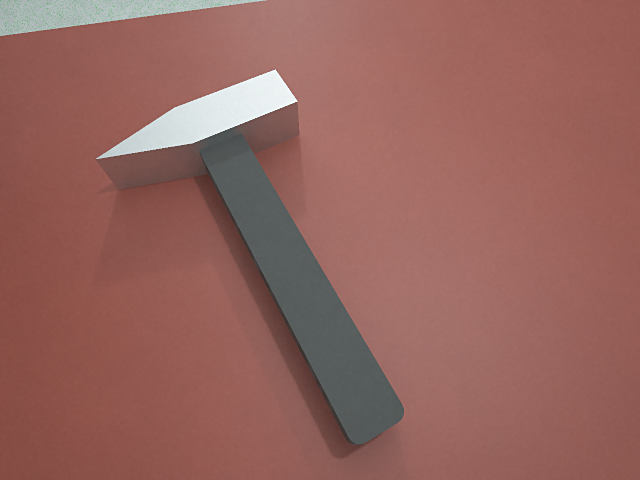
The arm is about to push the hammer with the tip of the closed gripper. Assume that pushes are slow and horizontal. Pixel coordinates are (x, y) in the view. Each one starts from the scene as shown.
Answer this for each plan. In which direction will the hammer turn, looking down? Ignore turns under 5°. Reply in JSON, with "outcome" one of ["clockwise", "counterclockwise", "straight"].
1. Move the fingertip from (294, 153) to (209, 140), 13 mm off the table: {"outcome": "straight"}
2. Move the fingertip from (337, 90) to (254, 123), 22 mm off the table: {"outcome": "straight"}
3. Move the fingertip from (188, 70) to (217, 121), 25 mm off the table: {"outcome": "straight"}
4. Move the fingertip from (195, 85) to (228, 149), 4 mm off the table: {"outcome": "straight"}
